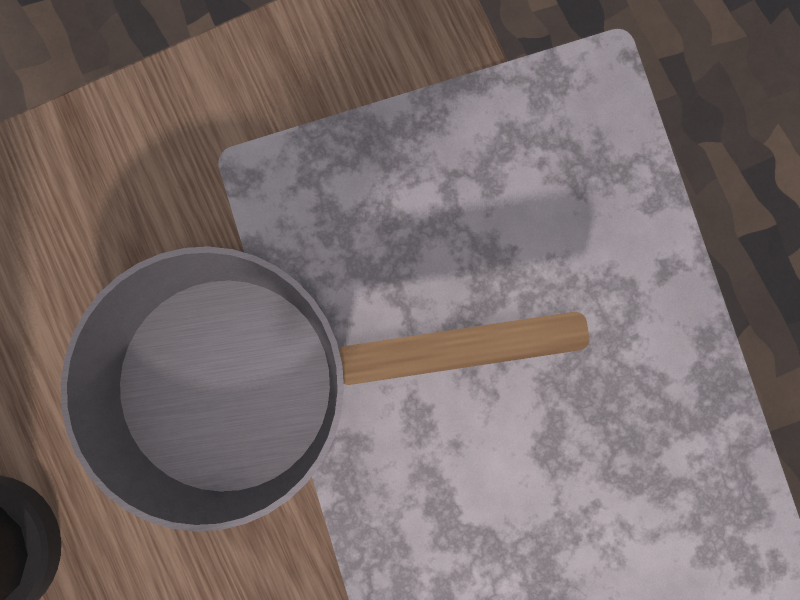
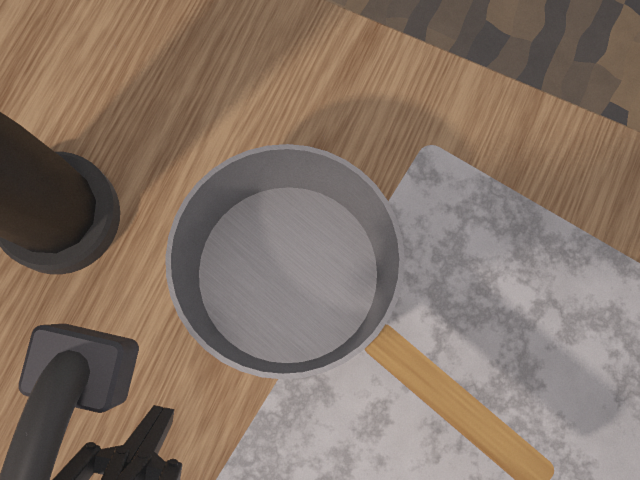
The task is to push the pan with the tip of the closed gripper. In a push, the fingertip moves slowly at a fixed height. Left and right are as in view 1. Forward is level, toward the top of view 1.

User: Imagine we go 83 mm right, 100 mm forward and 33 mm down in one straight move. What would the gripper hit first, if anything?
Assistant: Nothing
